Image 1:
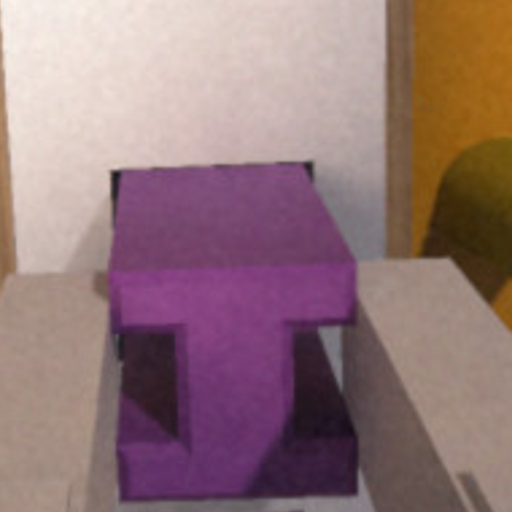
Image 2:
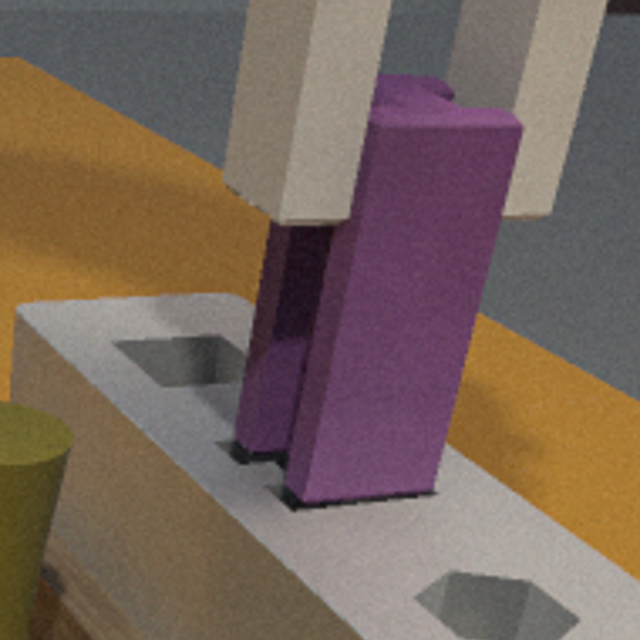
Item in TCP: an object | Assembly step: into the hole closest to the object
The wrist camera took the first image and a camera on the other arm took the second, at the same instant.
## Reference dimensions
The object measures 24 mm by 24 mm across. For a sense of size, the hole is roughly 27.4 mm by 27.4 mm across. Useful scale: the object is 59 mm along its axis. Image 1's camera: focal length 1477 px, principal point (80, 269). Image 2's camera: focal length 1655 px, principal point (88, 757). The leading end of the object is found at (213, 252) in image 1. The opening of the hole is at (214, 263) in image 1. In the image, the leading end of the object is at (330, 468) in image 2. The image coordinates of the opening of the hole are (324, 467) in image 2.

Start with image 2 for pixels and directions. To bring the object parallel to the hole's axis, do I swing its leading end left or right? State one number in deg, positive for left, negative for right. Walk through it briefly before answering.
Leading end at (330, 468)
50 mm back along its center line: (396, 155)
If it were straight, that would be at (388, 152)
The difference has a component of 8.7 px right
At about 6.89 px/mm, that's 8.7 / 6.89 = 1.3 mm
Its back end leans asin(1.3 / 50) = 1° that way, so its leading end points left
Answer: -1
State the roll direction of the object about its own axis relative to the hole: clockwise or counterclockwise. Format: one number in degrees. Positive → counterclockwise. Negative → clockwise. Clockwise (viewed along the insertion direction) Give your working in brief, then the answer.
Across its leading end, its midline runs from (272, 473) to (386, 463)
Matched to the hole, that would run from (272, 473) to (386, 463)
So it's rolled about 0°
Answer: 0
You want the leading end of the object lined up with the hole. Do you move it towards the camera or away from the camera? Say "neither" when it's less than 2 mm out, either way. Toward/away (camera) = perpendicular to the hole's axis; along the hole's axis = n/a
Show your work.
Image 2: leading end at (330, 468), hole at (324, 467)
Image 1: leading end at (213, 252), hole at (214, 263)
Let g be the gap along the axis, d the offset away from image 2's camera, and s the offset to the right in image 2
s ≈ 1.0 mm
In image 2 it looks 0.0 mm out along the axis: 0.92 g + 0.39 d = 0.0
In image 1 it looks 0.2 mm across the axis (right is positive): -0.68 d - 0.73 s = 0.2
Solving: g = 0.6 mm, d = -1.4 mm
Answer: neither
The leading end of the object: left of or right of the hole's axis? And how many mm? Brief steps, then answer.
Leading end at (330, 468), hole at (324, 467)
Gap along the axis ≈ 0.6 mm
Pushed straight in, it lands at (329, 471)
Its miss has a component of 6.0 px right
Scale that way ≈ 6.15 px/mm
Offset = 6.0 / 6.15 = 1.0 mm
Answer: right, 1.0 mm
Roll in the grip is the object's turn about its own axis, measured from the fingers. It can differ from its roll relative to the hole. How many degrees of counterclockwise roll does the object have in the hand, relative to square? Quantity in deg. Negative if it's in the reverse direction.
0
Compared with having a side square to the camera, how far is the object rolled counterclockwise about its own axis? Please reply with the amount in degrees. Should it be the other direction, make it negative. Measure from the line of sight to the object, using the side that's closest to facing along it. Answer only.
35
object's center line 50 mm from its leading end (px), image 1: (231, 363)
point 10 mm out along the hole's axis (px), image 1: (218, 283)
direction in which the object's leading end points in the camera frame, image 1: [0.05, -0.24, 0.97]
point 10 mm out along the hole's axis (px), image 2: (334, 410)
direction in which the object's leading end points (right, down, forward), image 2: [-0.11, 0.82, 0.57]
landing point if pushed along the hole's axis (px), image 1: (213, 251)
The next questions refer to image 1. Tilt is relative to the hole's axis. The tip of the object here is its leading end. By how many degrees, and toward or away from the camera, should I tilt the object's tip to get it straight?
2 degrees, toward the camera.
